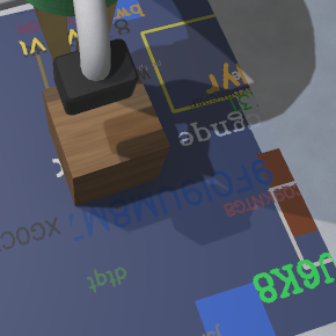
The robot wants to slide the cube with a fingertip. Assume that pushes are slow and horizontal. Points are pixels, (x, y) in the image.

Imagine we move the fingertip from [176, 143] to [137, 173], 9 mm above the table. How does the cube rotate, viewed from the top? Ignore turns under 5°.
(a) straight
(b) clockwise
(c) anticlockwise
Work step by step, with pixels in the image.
In the image, it goes mostly left.
The center of mass is at [103, 137]. Projected to the push's height, it's at [102, 149].
The push's line passes below the center of mass.
Pushing left, below the center of mass, turns it clockwise.
Answer: b
